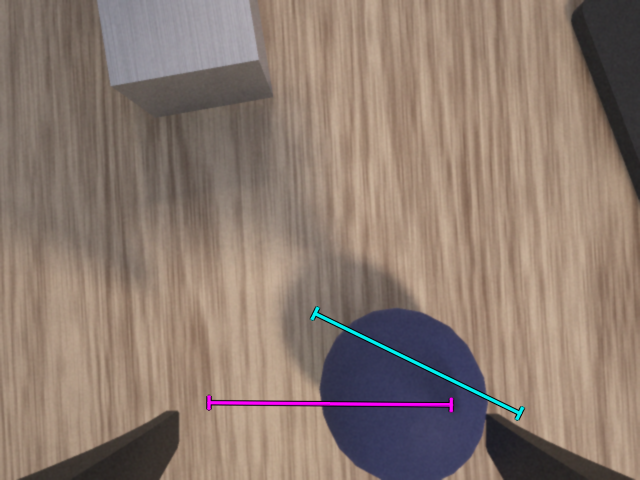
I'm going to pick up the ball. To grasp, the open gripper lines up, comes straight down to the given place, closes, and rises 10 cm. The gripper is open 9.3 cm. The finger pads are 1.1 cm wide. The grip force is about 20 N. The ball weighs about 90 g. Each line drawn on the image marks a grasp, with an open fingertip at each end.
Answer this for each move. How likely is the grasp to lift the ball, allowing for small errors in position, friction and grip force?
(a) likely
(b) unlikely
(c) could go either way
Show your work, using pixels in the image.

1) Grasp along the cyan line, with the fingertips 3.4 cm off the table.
Open fingertips: [314, 313] and [519, 413]
Way in: clear.
The fingers overlap it by 3.1 cm from their tips.
Width at the pads: 6.3 cm
Once gripped, the pads press on it about 20° from head-on.
Weight: about 90 g
Center of mass: [399, 389], 1.3 cm horizontally from the middle of where it's gripped
The pads can hold that.
Answer: a
